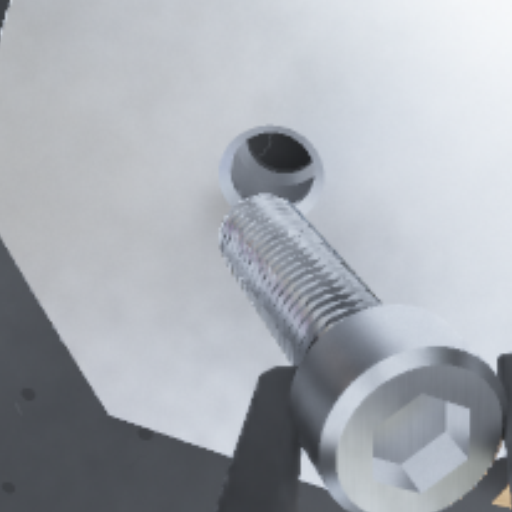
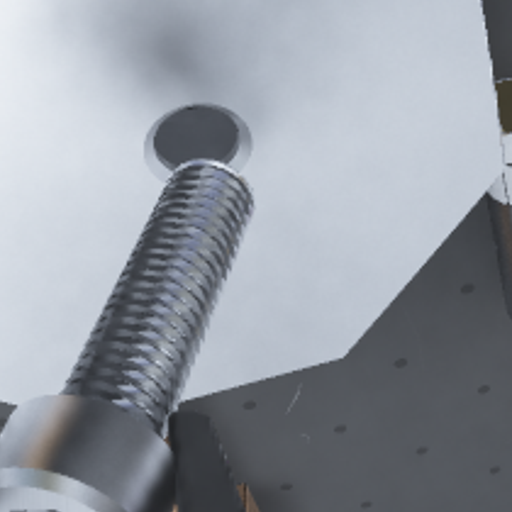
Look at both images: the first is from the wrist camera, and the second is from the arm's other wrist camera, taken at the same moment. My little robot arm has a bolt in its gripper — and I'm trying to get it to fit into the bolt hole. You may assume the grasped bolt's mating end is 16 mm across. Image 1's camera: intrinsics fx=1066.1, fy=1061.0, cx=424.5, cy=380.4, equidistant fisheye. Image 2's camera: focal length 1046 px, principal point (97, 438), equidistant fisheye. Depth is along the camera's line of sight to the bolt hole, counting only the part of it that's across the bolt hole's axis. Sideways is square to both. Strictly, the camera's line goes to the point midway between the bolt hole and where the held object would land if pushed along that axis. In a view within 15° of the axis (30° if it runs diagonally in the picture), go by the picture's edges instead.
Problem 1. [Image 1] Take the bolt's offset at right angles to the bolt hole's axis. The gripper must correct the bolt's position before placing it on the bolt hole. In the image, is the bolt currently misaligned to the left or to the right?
To the right

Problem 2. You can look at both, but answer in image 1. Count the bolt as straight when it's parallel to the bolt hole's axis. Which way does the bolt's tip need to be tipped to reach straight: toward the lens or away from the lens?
Toward the lens, by 8°.

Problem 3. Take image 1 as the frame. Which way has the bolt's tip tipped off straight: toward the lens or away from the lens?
Away from the lens, by 8°.

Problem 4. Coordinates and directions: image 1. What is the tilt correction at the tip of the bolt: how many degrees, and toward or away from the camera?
8° toward the camera

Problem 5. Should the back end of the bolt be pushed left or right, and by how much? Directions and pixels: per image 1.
Left, 20°

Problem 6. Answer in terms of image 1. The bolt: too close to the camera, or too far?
Too far

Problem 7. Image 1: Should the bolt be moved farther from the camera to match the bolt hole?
No

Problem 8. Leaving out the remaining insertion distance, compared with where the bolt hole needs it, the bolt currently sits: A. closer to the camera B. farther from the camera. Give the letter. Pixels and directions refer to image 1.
B
